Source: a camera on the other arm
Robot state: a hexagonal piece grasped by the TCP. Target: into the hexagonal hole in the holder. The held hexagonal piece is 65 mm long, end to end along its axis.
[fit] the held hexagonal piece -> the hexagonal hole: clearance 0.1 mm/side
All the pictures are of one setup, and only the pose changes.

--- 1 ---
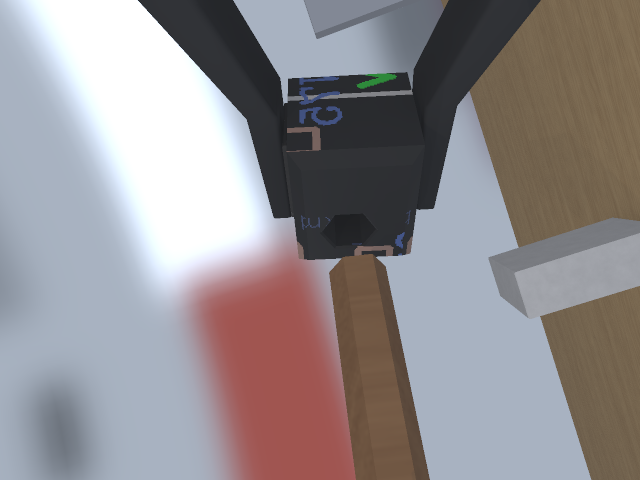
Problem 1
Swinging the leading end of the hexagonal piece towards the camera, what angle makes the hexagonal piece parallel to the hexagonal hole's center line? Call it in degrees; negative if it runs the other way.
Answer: -4.7
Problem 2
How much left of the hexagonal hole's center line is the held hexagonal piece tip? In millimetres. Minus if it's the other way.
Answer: -0.9
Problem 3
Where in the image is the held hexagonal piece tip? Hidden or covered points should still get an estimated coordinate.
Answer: (357, 269)
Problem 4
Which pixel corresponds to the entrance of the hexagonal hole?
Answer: (349, 231)
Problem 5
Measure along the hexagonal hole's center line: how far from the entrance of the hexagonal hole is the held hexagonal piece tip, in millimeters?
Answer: 10.9 mm

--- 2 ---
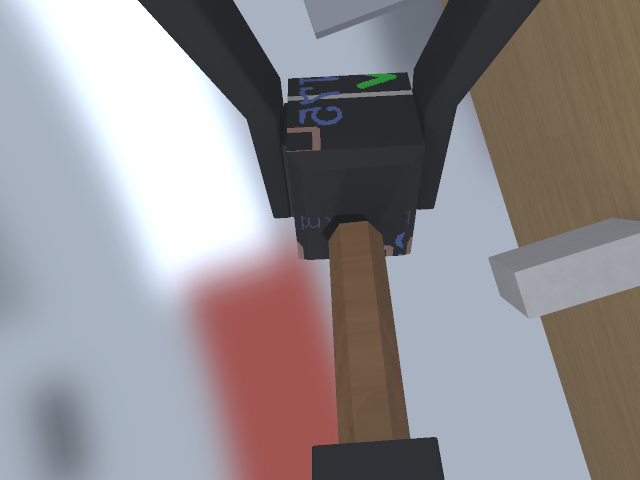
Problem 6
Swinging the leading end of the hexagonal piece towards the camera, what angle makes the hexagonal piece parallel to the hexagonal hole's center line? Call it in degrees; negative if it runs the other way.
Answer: 0.0
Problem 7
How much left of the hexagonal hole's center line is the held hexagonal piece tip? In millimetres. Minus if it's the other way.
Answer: -1.1
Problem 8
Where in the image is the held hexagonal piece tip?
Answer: (355, 238)
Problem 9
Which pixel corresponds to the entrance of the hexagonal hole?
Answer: (349, 231)
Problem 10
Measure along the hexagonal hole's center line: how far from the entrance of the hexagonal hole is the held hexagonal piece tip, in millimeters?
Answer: 2.6 mm

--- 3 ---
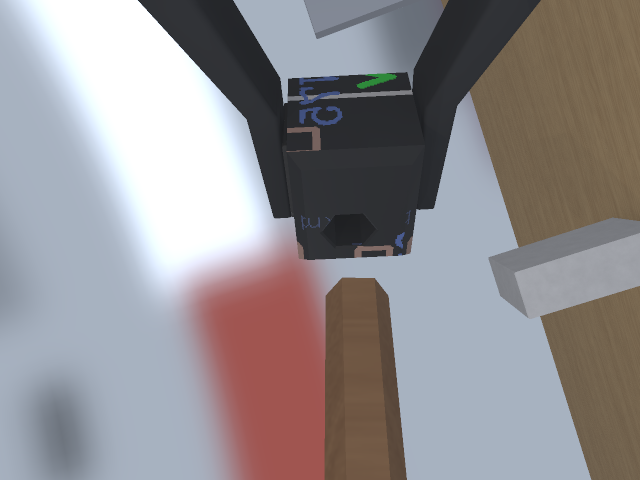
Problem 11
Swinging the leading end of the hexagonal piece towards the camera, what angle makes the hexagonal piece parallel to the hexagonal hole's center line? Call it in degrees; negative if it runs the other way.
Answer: 4.3
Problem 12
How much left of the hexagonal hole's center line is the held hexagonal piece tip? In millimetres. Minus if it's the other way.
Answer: -0.4
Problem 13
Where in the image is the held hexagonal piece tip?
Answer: (357, 295)
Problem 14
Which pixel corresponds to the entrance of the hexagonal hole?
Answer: (349, 231)
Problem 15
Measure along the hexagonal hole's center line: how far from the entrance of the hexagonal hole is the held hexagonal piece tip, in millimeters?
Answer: 19.8 mm

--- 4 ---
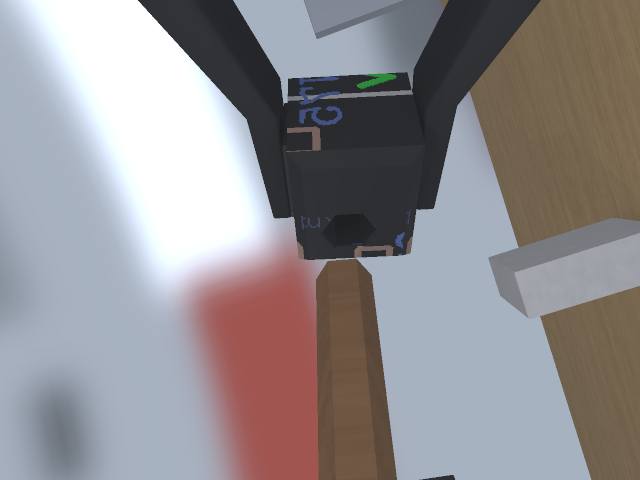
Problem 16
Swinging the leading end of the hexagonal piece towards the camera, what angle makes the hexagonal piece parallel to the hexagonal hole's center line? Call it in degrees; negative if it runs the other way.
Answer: 7.9
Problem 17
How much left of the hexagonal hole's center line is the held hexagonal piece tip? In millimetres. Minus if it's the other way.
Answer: 1.8
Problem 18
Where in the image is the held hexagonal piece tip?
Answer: (343, 277)
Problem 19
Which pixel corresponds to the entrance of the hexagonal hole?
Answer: (349, 231)
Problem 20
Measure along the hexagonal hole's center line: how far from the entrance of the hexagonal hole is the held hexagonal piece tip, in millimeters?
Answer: 10.5 mm

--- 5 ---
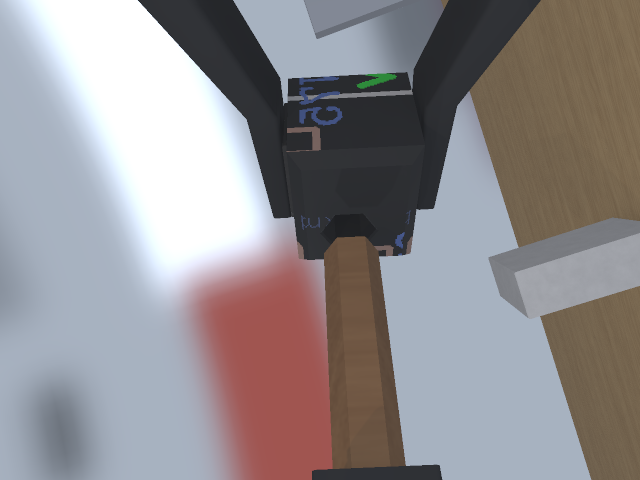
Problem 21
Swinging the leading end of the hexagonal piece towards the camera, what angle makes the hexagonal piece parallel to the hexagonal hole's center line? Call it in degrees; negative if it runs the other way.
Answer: 0.0
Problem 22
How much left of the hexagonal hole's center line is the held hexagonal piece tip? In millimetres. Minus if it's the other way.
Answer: 0.0
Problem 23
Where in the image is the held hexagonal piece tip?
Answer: (351, 252)
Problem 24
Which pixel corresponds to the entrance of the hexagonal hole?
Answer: (349, 231)
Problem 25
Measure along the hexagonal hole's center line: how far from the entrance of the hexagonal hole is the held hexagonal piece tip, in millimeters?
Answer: 5.5 mm

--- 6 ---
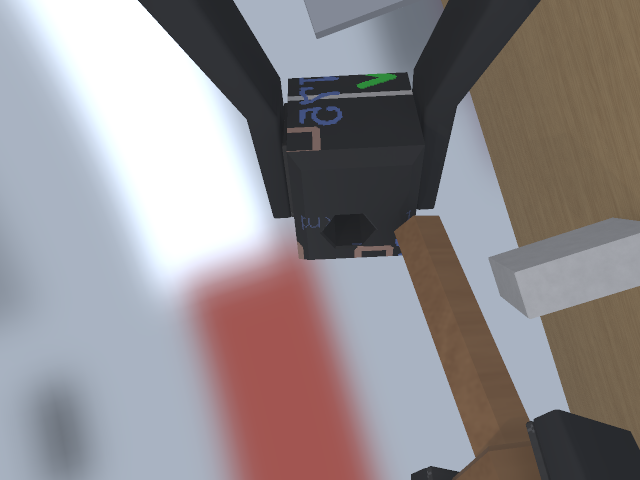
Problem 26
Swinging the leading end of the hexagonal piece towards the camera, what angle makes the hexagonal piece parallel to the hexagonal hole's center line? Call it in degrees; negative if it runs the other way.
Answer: -2.6
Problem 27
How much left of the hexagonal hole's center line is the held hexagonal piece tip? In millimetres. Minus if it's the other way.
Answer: -13.8
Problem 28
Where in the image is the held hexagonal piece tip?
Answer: (418, 231)
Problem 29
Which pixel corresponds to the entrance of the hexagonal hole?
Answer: (349, 231)
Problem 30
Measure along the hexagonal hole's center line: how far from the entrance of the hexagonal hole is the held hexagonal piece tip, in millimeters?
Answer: 1.0 mm
